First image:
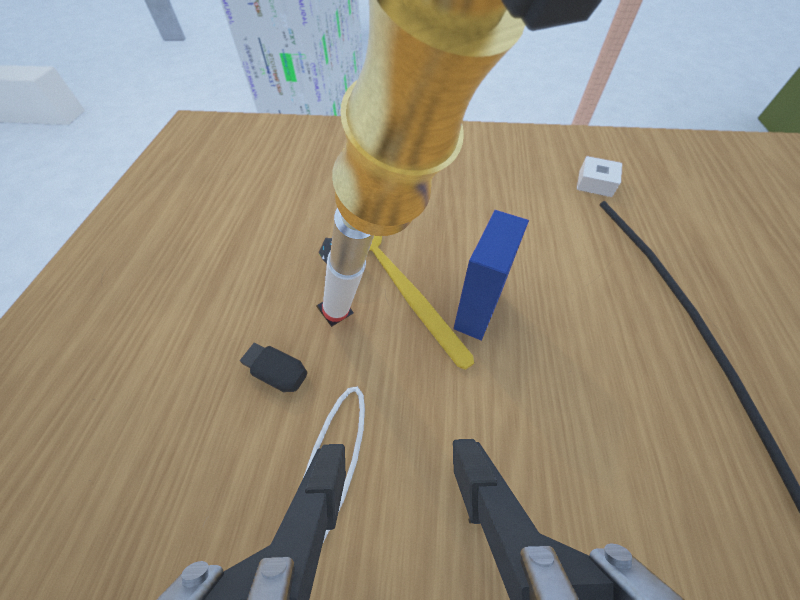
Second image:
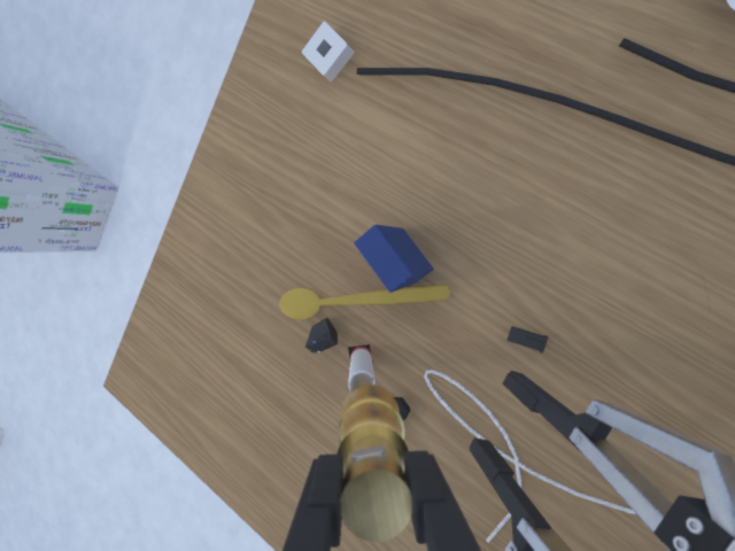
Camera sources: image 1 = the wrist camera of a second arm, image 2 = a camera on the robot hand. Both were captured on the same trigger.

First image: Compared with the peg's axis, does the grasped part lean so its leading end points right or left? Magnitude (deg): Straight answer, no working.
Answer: Left, 1.4°

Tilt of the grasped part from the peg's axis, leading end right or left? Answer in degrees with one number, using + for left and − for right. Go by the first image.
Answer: 1.4

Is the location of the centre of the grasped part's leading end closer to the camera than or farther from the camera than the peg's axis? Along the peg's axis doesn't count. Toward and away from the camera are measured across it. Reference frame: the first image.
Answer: Closer

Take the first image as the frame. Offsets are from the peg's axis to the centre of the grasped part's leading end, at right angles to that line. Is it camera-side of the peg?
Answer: Yes.

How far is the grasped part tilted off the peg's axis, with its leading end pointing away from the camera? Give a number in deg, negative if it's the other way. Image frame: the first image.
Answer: -1.2

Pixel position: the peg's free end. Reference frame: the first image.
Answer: (357, 215)

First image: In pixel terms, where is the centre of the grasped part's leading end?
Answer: (376, 198)

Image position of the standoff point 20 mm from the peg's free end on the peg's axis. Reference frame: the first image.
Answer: (365, 181)

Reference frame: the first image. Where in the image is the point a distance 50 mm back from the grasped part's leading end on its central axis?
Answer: (433, 38)

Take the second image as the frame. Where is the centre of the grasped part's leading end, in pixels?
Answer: (369, 409)

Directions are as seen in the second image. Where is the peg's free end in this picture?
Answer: (362, 405)

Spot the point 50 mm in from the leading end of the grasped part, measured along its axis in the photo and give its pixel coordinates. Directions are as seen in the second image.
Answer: (372, 451)

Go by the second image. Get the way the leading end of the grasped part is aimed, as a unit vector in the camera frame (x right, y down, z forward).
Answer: [-0.01, 0.00, 1.00]

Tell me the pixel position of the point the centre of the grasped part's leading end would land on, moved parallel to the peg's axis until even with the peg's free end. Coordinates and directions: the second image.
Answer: (368, 399)

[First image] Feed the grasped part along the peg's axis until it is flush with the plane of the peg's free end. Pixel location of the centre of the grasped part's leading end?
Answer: (369, 222)
